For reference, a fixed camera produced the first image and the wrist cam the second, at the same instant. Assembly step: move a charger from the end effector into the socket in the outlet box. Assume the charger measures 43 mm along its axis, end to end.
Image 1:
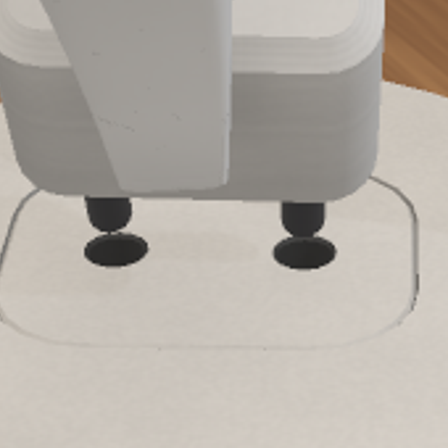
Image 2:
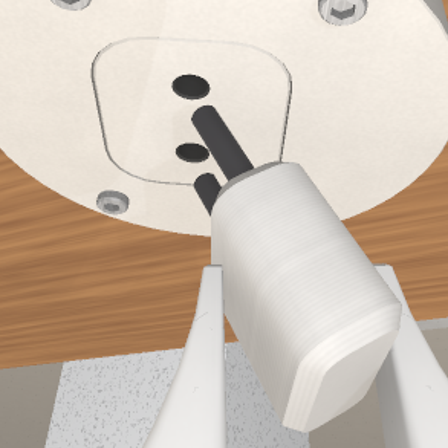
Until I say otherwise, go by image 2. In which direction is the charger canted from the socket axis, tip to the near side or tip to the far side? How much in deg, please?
Far side, 4°
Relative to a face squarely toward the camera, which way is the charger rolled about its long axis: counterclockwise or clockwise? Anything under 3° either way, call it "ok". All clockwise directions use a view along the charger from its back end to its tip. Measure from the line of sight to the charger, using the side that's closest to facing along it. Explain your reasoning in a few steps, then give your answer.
Across its tip, its midline runs from (191, 152) to (213, 143)
Square to the camera, that would run from (192, 154) to (212, 141)
So it's rolled about 18° clockwise
Answer: Clockwise
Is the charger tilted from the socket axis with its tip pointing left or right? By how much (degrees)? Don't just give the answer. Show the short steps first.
Tip at (202, 148)
30 mm back along its center line: (295, 300)
If it were straight, that would be at (184, 323)
The difference has a component of 108.8 px right
At about 7.07 px/mm, that's 108.8 / 7.07 = 15.4 mm
Its back end leans asin(15.4 / 30) = 31° that way, so its tip points left
Answer: Left, 31°
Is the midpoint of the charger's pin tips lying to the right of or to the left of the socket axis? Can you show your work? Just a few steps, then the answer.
Tip at (202, 148), socket at (191, 122)
Gap along the axis ≈ 5.4 mm
Pushed straight in, it lands at (204, 123)
Its miss has a component of 13.3 px right
Scale that way ≈ 5.6 px/mm
Offset = 13.3 / 5.6 = 2.4 mm
Answer: Right
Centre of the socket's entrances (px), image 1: (210, 251)
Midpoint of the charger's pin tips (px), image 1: (206, 217)
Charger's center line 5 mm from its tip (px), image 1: (204, 193)
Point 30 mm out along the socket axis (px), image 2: (172, 284)
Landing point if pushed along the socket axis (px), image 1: (208, 263)
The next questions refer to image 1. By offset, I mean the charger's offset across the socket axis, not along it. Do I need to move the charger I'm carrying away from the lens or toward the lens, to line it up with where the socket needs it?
I need to move it away from the lens.
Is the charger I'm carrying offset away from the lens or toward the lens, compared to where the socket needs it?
It's offset toward the lens.
